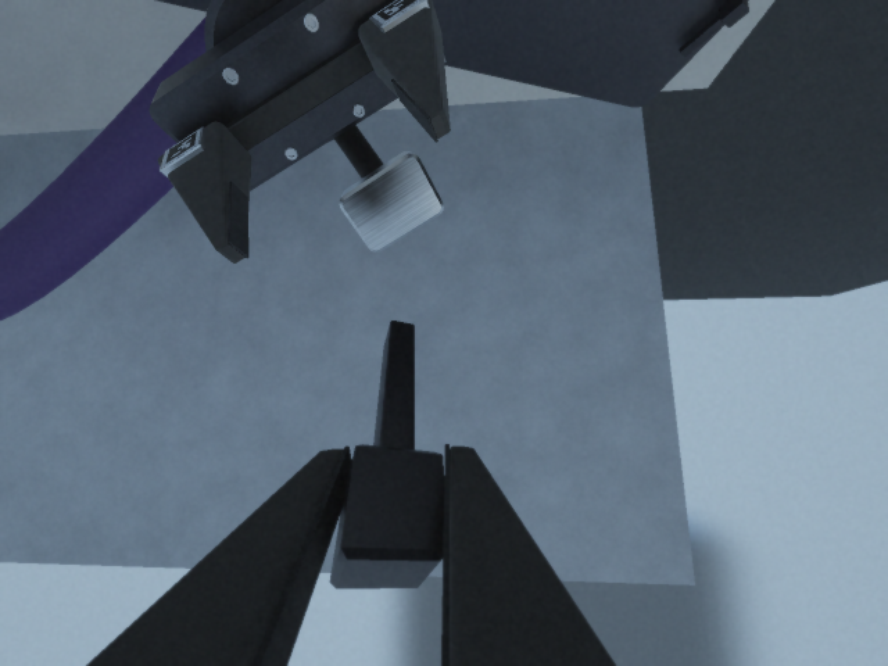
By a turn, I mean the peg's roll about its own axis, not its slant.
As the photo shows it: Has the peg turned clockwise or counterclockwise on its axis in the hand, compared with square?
clockwise
